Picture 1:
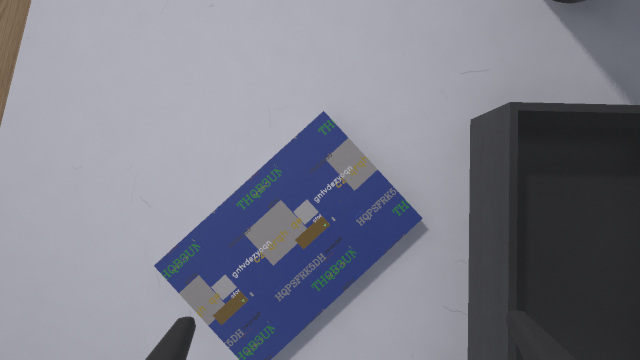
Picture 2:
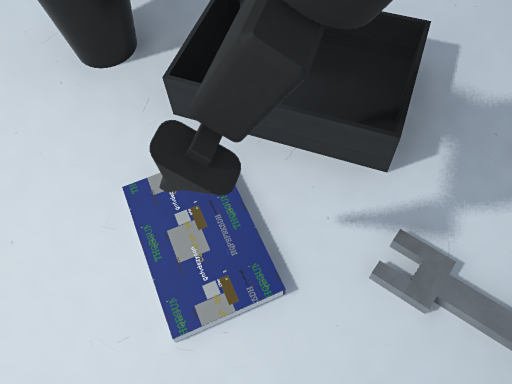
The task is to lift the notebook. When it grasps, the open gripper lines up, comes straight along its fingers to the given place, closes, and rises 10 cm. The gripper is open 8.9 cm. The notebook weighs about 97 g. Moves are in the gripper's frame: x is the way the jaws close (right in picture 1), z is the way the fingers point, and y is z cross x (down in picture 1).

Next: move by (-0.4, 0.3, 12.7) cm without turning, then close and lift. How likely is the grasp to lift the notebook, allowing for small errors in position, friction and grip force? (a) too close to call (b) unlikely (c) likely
b

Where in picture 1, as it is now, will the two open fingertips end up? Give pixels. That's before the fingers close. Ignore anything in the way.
(247, 149) and (401, 147)

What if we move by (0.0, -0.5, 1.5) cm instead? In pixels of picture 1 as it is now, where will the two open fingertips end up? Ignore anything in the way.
(205, 272) and (488, 267)
